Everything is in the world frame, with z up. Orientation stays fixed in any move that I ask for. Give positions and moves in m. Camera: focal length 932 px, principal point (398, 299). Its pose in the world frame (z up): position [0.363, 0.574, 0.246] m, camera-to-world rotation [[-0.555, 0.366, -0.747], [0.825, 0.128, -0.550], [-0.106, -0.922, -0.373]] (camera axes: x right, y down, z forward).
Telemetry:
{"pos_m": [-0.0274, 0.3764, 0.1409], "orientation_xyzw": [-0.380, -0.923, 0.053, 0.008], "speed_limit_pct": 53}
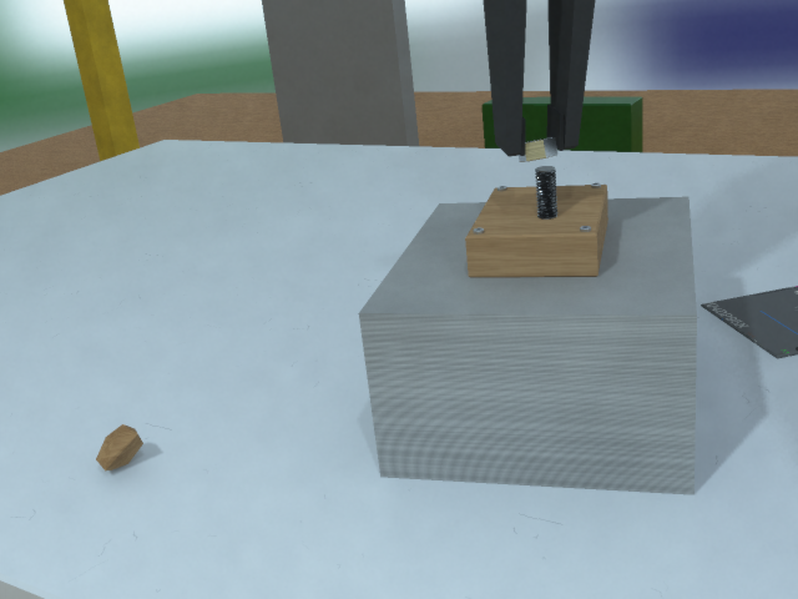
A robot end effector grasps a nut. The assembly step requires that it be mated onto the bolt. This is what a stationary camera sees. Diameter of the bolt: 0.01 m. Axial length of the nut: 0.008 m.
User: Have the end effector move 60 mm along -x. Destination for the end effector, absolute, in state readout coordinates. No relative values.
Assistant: [-0.0874, 0.3764, 0.1409]
